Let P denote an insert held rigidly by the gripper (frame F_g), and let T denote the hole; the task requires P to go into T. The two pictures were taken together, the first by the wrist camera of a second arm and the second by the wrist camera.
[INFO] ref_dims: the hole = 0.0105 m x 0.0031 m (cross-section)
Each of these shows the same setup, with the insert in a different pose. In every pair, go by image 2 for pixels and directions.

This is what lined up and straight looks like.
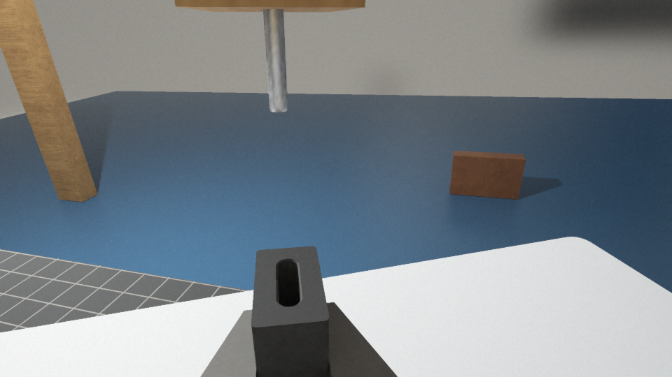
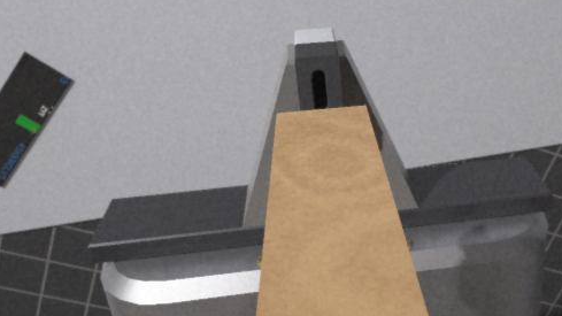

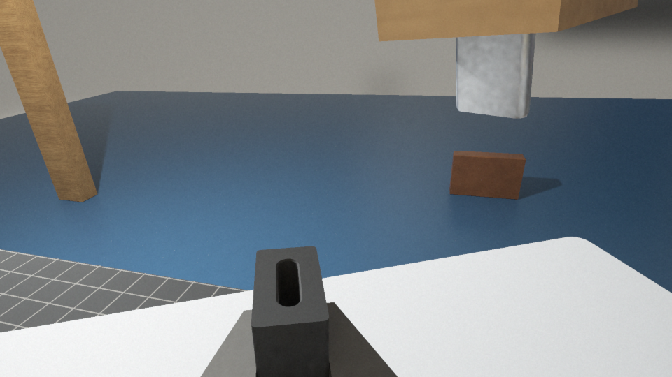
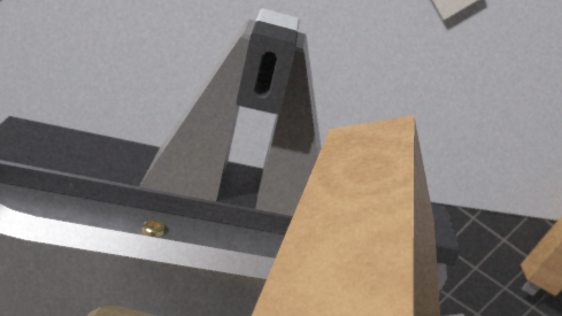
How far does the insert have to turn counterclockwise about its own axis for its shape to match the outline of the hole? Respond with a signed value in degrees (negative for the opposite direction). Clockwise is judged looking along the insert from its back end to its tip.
-27.5

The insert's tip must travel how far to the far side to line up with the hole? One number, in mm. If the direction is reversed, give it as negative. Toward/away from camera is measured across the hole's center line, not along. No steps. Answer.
-7.9

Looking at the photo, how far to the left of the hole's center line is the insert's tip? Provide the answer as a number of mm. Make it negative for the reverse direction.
-24.3

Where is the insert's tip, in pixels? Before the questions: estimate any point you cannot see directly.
x=386, y=154

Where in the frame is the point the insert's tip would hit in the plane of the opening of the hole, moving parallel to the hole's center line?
x=376, y=108

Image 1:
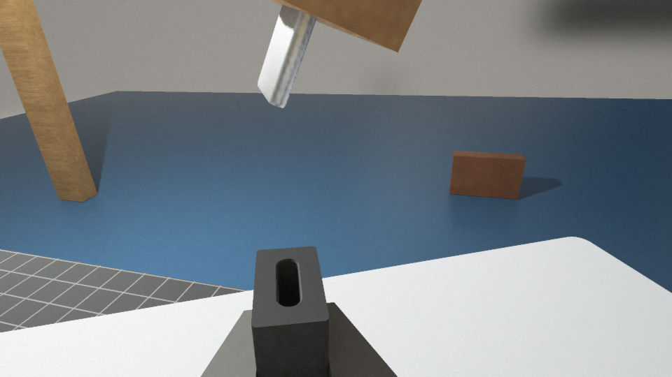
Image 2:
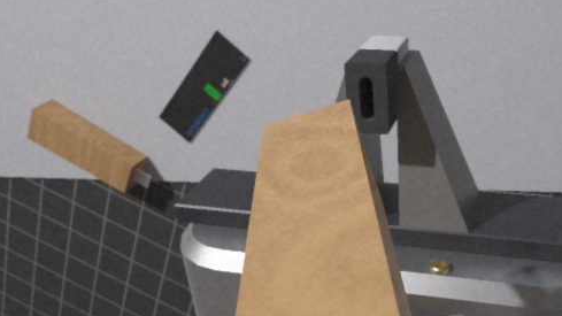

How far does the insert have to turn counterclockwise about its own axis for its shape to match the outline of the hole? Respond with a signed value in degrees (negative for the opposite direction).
-12.5

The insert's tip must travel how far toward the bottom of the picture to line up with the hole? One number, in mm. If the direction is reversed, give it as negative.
1.5

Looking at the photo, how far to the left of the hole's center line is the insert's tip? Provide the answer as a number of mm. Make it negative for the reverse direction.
1.0

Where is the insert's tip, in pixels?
x=323, y=140

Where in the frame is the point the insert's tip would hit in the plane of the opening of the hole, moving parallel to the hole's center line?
x=362, y=92

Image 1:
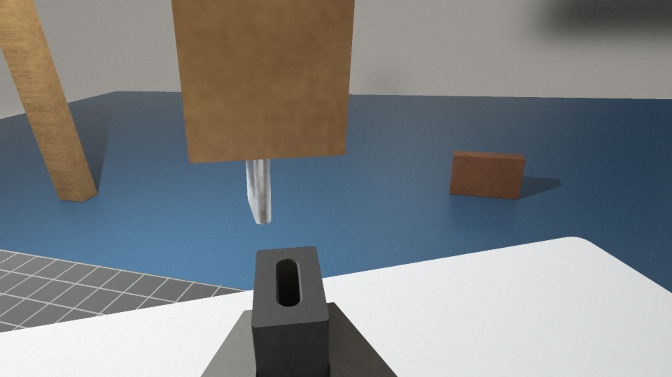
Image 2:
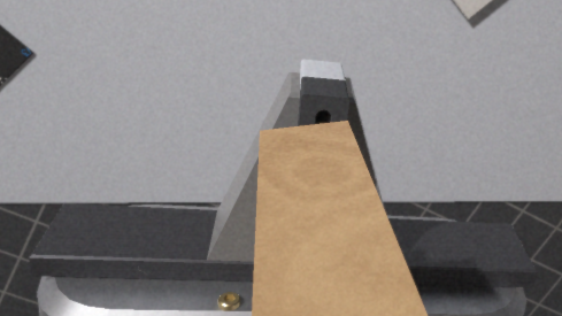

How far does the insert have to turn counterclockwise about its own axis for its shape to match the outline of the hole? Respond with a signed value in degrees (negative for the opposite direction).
-10.7

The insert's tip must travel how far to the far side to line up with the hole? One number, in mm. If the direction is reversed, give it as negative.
0.3

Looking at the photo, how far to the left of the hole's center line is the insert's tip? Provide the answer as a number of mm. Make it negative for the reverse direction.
3.3

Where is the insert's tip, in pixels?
x=306, y=159

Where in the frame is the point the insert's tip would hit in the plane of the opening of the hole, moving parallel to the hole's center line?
x=306, y=133
